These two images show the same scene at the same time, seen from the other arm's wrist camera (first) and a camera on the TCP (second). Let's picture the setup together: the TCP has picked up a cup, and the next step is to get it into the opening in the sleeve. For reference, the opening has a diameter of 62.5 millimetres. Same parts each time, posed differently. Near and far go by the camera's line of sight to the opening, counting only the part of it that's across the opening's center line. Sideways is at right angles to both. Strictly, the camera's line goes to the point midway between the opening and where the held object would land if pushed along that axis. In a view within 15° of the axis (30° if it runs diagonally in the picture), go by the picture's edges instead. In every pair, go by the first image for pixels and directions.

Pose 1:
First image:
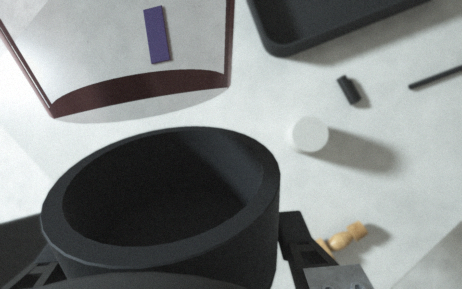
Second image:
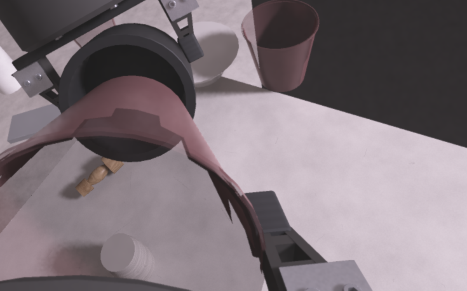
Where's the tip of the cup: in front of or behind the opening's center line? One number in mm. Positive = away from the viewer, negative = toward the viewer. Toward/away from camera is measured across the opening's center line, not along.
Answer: 6.8
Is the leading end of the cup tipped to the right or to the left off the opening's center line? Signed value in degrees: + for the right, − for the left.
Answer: 1.7
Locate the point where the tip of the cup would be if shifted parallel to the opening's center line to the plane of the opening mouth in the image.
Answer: (161, 161)

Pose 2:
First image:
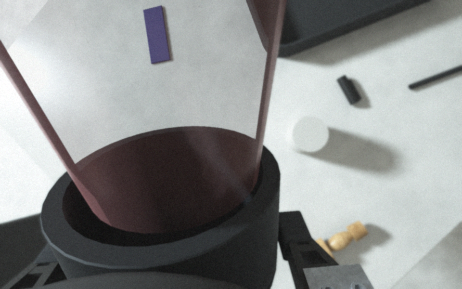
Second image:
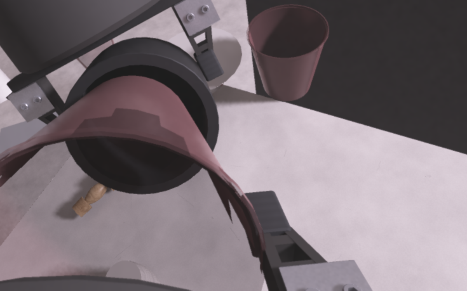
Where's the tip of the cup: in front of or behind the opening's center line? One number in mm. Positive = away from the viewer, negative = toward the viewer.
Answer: -2.7
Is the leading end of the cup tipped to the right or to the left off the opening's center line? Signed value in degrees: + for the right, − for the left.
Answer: 0.0
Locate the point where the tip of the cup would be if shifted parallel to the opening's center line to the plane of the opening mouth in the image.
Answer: (177, 172)

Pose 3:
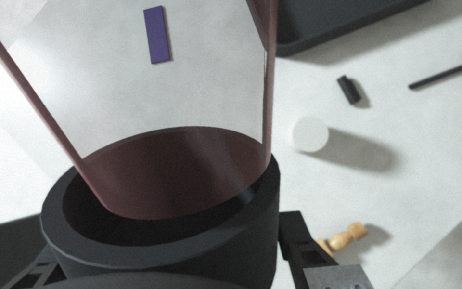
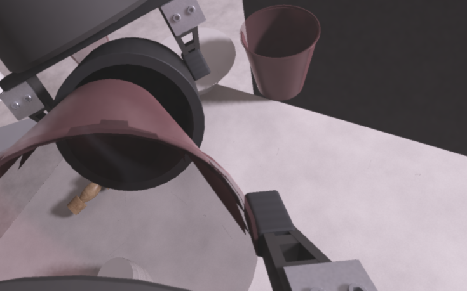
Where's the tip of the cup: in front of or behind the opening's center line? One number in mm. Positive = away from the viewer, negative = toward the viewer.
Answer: -4.6
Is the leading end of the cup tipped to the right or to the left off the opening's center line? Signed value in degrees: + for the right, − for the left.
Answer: 5.8
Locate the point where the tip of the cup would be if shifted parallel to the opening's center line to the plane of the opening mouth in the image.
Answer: (188, 174)

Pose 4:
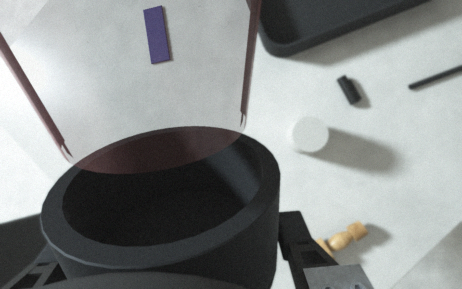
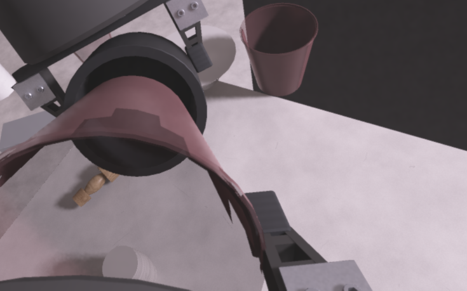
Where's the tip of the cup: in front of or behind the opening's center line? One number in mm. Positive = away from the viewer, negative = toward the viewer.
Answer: 0.0
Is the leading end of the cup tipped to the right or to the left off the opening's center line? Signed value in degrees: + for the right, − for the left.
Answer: 0.0
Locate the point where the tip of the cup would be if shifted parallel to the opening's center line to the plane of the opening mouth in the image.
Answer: (168, 170)

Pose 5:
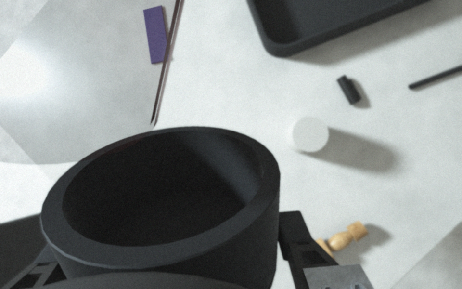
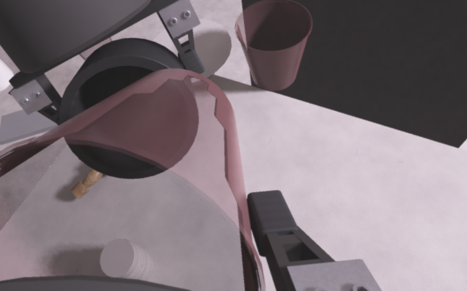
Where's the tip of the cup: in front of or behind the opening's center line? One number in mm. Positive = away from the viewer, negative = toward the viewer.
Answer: 12.3
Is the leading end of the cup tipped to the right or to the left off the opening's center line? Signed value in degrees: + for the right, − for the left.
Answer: -10.5
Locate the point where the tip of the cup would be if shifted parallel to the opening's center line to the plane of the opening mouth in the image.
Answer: (90, 173)

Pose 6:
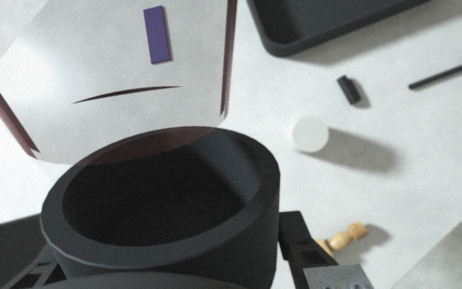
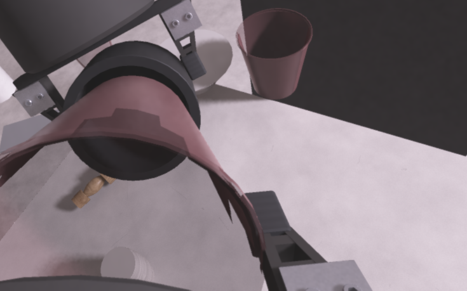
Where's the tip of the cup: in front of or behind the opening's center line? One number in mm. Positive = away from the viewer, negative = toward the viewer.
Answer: -2.5
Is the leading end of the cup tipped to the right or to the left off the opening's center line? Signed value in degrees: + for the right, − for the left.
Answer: 0.0
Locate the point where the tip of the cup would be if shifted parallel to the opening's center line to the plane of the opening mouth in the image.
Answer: (150, 178)
